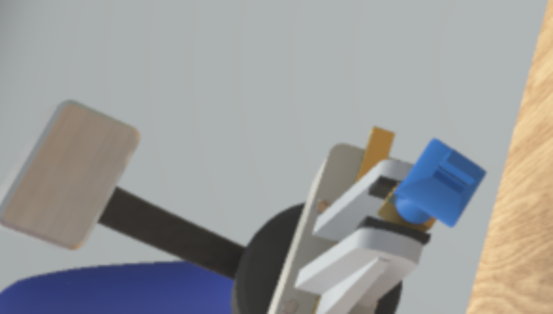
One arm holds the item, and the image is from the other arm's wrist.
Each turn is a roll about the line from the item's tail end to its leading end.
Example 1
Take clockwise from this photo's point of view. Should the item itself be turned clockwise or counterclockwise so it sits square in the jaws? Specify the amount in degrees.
Counterclockwise, 16 degrees
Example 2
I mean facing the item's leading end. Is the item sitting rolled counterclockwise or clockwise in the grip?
Clockwise
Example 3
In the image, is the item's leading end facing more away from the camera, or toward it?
Toward
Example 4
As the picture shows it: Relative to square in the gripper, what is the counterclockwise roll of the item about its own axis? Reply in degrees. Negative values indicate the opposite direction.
-16
